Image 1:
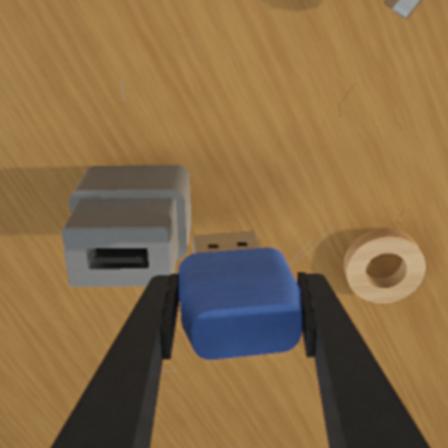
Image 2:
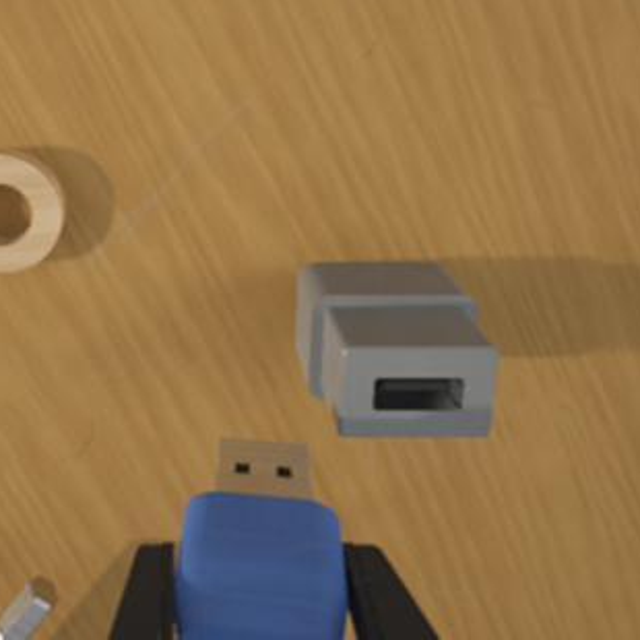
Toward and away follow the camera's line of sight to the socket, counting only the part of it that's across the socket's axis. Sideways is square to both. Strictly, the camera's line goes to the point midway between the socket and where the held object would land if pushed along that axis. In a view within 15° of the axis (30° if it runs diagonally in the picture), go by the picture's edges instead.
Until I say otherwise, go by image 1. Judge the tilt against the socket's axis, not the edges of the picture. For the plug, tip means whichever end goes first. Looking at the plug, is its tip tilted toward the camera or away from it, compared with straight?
away
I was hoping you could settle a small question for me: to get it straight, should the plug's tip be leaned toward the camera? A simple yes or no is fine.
Yes
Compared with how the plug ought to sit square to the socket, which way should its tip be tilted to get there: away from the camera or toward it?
Toward it
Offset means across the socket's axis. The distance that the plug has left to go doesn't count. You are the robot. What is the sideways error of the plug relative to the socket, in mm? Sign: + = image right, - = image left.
+20.1 mm
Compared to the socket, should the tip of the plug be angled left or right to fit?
Right.
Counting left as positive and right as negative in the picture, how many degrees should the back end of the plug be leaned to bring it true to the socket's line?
6°
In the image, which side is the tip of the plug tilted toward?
Left
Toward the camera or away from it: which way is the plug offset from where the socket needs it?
Toward
